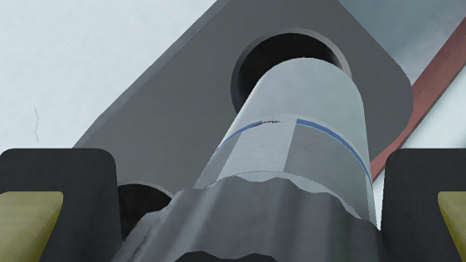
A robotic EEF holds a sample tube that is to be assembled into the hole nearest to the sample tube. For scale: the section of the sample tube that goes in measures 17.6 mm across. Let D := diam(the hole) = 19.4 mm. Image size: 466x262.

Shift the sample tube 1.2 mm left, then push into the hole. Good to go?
Not yet. Swing the sample tube's tail end 7° right, pivoting on its tip. Then make that move, and push it straight in.
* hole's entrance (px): (291, 88)
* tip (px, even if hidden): (305, 113)
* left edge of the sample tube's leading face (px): (254, 112)
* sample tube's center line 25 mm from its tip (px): (295, 161)
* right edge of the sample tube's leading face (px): (358, 115)
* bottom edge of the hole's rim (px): (290, 141)
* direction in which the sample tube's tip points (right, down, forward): [0.12, -0.20, 0.97]
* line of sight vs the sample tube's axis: 14°
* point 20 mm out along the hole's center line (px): (299, 114)
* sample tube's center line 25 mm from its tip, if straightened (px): (321, 162)
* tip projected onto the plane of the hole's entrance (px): (298, 90)
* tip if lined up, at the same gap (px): (298, 111)
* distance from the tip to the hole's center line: 1.2 mm
